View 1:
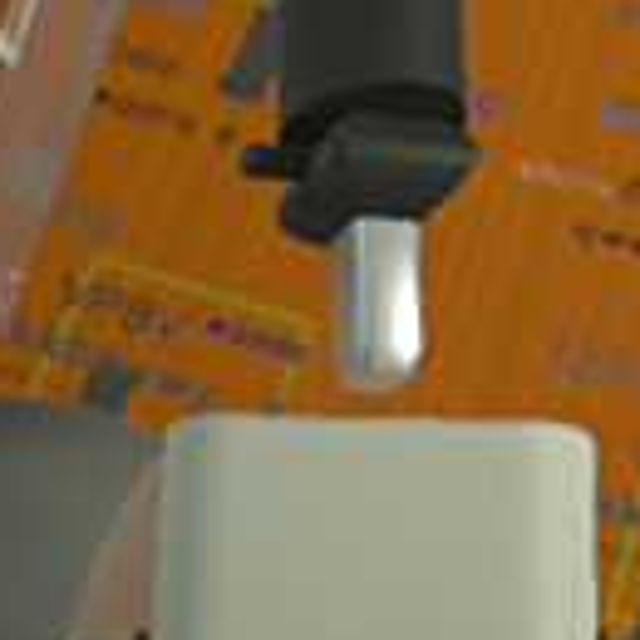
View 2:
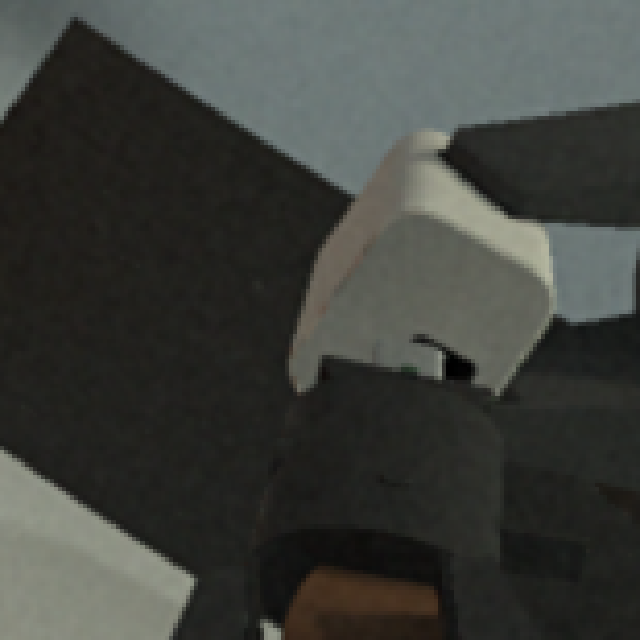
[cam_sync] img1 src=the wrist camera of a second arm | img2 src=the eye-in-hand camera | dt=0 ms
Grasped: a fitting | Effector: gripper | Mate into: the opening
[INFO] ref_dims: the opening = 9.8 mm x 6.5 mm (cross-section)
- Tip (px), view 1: [377, 381]
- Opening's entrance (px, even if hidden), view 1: [345, 442]
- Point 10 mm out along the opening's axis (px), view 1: [350, 324]
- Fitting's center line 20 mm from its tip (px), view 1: [371, 158]
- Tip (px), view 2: [406, 354]
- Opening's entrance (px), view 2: [435, 367]
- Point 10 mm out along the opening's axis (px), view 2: [434, 397]
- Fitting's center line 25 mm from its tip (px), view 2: [393, 445]
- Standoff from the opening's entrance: 7 mm
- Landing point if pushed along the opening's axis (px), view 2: [408, 335]
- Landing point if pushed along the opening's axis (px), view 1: [375, 458]

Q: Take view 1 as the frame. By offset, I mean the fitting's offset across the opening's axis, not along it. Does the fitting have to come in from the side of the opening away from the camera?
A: Yes

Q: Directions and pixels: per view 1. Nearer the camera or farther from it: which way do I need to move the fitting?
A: Nearer the camera.

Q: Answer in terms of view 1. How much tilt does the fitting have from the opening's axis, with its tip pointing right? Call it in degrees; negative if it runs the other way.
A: 3.0

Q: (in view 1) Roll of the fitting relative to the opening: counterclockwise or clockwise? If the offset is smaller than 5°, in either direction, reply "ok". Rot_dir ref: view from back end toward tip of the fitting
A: Counterclockwise

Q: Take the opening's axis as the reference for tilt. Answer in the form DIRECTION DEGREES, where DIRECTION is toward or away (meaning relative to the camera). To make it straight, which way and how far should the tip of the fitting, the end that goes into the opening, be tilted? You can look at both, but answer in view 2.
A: away 2.8

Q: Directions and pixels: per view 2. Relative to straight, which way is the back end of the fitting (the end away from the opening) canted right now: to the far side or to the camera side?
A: Far side

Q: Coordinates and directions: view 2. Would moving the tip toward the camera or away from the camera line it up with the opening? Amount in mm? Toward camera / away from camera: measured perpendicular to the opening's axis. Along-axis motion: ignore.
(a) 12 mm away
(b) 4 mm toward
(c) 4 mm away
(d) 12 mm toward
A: c

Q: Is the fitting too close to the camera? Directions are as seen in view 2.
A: Yes.

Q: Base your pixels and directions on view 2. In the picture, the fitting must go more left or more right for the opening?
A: More right

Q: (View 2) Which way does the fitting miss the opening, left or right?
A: left
